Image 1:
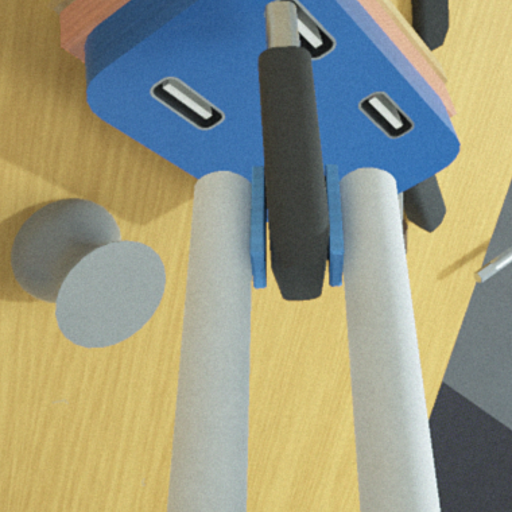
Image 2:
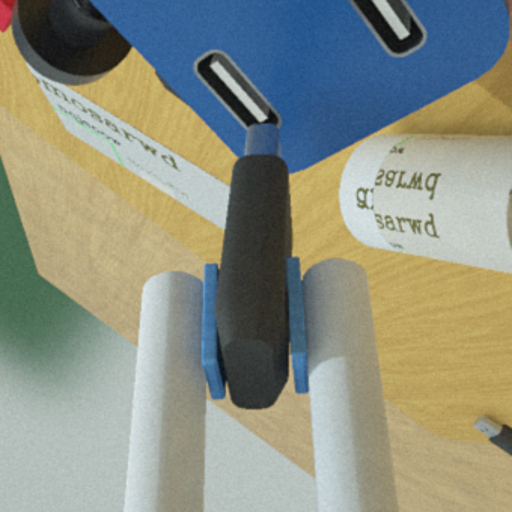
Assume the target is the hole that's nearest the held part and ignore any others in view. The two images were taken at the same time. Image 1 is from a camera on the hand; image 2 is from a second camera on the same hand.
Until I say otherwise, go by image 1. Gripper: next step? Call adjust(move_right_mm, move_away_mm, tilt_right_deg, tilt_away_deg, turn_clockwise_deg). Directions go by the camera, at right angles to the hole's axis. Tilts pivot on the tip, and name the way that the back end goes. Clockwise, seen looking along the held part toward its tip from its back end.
adjust(4.2, 9.3, 8, -4, -34)
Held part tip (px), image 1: [280, 35]
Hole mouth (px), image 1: [301, 29]
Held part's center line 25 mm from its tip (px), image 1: [290, 145]
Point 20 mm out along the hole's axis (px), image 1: [321, 99]
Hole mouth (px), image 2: [238, 95]
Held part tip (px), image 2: [266, 166]
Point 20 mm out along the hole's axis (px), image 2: [217, 164]
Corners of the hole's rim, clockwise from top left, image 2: [192, 66], [218, 48], [283, 122], [257, 137]
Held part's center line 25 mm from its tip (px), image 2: [259, 254]
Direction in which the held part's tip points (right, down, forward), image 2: [0.04, -0.67, 0.74]
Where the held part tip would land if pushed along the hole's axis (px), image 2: [274, 133]
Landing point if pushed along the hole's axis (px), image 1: [271, 0]
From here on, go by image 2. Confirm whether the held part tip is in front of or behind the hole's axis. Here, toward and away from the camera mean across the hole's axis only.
Behind
